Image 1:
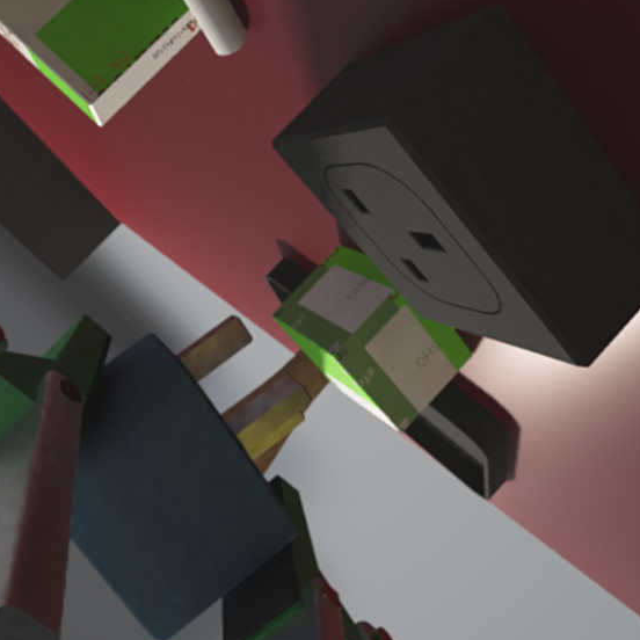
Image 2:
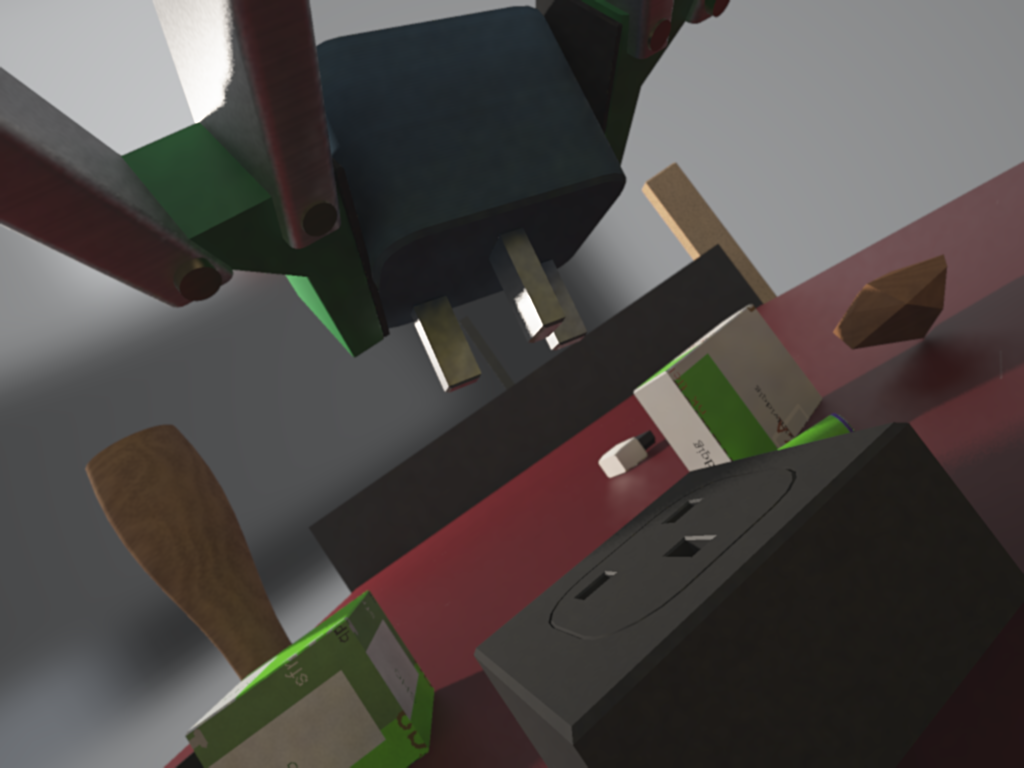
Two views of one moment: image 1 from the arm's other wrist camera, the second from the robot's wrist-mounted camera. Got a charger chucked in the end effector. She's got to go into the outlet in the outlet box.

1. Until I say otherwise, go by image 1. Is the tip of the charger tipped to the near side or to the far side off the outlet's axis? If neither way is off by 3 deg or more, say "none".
Far side
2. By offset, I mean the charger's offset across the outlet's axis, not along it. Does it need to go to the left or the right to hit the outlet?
left
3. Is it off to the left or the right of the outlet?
right
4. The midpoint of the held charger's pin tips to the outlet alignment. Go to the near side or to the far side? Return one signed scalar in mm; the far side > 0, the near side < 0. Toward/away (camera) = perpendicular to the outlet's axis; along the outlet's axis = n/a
3.0
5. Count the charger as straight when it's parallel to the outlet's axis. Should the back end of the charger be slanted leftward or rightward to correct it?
It should be slanted rightward.
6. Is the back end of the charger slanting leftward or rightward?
It slants leftward.
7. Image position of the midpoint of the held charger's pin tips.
[286, 377]
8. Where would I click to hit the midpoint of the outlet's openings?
[407, 239]
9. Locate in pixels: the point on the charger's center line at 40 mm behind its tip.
[125, 499]
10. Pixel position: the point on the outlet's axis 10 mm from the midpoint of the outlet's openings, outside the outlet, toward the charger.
[375, 272]
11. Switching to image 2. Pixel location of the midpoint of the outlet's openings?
[664, 546]
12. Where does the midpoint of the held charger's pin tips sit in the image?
[533, 347]
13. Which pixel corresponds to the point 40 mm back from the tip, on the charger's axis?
[437, 142]
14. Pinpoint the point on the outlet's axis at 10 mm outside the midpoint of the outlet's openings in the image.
[629, 496]
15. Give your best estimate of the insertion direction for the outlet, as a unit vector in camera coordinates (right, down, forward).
[0.57, 0.82, -0.08]
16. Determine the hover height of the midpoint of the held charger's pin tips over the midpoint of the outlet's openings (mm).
39.4 mm
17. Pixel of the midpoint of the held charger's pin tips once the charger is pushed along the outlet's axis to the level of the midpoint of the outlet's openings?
[674, 546]
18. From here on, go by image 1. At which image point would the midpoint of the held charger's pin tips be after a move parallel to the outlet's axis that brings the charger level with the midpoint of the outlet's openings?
[415, 240]
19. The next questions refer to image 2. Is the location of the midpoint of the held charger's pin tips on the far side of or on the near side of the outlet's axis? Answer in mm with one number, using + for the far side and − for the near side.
-3.1
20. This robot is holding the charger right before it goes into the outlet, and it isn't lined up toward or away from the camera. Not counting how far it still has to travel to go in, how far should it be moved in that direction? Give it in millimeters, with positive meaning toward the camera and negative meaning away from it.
-3.1 mm
